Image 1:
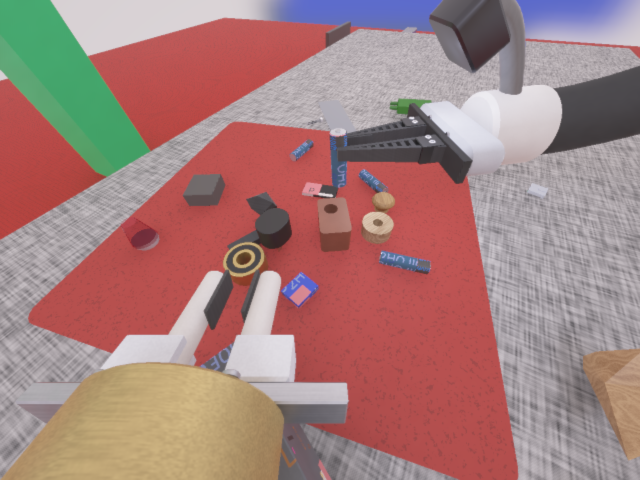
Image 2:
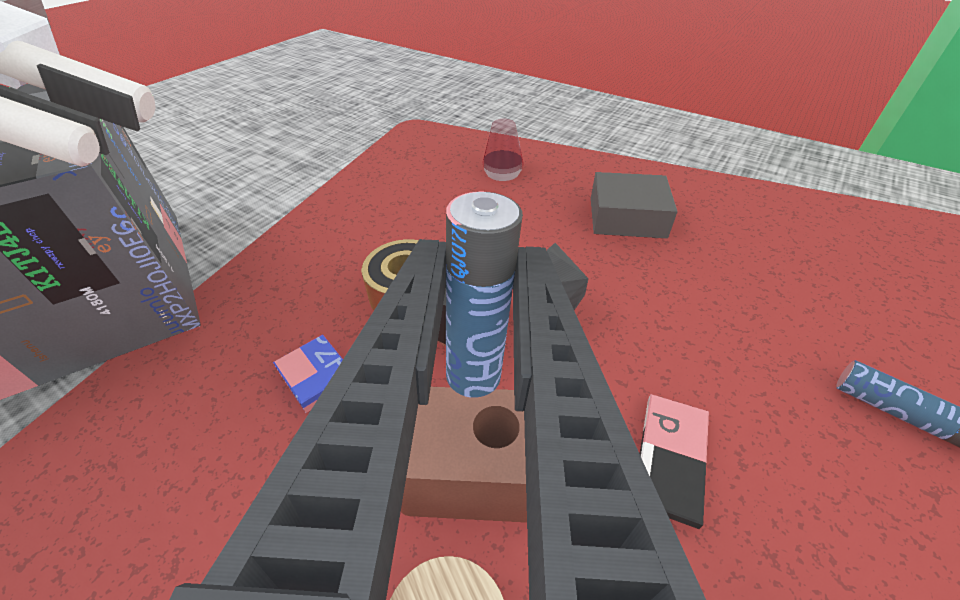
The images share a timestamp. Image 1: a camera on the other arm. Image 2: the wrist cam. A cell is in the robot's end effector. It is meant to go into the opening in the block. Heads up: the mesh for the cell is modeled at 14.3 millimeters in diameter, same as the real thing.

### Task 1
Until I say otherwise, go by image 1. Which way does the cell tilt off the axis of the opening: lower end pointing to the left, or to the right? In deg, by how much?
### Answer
right, 3°
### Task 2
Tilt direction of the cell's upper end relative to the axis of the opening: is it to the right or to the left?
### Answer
left
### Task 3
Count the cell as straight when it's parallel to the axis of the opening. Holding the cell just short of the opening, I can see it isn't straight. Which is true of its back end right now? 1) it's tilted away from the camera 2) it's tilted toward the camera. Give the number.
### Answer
1
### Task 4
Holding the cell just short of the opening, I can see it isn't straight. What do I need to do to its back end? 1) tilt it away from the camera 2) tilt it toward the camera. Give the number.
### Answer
2
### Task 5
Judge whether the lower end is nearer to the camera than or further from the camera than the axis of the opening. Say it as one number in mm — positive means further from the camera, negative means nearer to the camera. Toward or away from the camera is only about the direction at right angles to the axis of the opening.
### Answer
-5
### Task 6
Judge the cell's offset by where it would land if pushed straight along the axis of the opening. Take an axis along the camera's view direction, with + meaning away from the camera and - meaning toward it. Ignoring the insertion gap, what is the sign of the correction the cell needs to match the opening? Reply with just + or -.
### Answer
+
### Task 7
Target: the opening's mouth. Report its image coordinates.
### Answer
(330, 208)
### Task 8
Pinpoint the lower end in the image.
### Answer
(339, 183)
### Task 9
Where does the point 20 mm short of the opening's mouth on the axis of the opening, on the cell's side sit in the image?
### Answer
(331, 195)
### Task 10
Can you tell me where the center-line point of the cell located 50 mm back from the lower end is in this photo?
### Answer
(338, 131)
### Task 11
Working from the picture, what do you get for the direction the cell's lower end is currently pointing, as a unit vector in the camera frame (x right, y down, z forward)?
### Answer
[0.08, 0.66, 0.75]
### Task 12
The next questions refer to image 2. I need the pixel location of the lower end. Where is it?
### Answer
(473, 375)
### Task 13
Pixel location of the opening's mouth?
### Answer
(496, 426)
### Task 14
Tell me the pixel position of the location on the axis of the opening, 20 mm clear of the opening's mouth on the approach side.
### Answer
(496, 393)
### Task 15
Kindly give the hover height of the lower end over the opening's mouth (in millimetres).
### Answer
39 mm
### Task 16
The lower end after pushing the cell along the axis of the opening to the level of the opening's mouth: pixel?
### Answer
(476, 446)
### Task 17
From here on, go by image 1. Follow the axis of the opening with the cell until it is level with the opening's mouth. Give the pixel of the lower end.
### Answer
(338, 212)
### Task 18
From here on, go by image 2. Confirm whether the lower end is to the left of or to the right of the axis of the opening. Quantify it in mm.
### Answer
left, 7 mm
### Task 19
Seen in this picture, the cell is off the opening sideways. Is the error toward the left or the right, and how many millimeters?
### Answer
Toward the left, 7 mm
